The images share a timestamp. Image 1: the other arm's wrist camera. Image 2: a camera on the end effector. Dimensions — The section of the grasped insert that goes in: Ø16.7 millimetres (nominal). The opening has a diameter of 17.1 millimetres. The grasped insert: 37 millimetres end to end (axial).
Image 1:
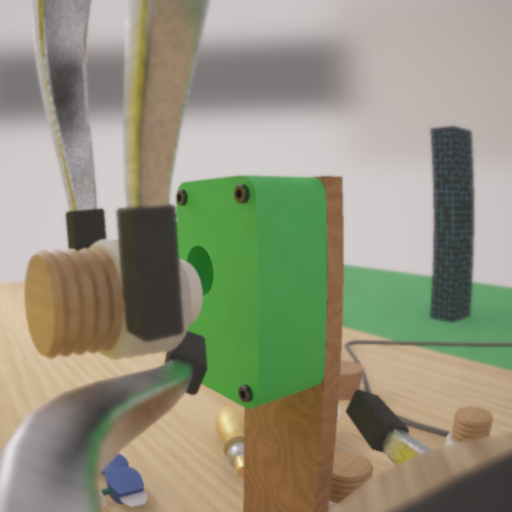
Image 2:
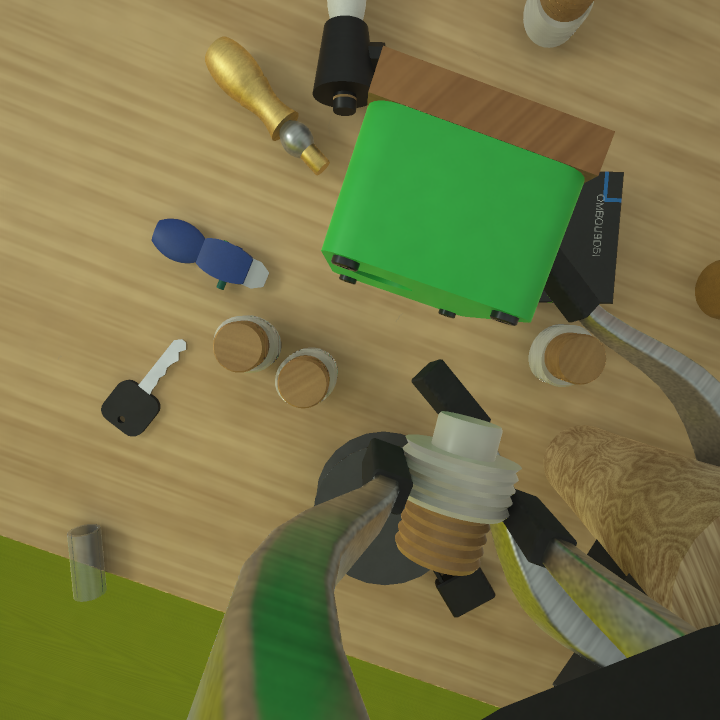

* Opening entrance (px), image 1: (199, 270)
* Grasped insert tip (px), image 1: (183, 293)
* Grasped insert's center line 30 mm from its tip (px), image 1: (68, 302)
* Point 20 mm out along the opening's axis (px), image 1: (146, 277)
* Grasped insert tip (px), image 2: (470, 419)
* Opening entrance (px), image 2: (380, 279)
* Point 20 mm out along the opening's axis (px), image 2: (354, 354)
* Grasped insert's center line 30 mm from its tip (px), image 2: (442, 529)
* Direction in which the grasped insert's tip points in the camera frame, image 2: [0.24, -0.97, -0.04]
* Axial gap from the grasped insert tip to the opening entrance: 26 mm
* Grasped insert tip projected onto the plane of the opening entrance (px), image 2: (506, 323)
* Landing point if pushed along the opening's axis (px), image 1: (264, 280)
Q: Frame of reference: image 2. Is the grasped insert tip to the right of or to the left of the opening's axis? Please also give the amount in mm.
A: Right, 34 mm
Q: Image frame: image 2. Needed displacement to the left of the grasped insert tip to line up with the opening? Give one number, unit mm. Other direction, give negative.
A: +34
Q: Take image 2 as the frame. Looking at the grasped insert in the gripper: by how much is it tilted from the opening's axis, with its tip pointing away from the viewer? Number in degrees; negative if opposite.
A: +3.3
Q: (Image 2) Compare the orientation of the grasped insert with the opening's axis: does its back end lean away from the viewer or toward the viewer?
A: Toward
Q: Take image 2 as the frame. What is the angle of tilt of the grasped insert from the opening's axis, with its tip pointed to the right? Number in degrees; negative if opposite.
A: -5.3
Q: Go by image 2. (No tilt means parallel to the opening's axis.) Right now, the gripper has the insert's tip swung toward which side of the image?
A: Left
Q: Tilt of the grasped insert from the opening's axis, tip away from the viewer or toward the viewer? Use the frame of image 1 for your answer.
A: Away
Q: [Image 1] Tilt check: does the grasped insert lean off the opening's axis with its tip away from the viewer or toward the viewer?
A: Away
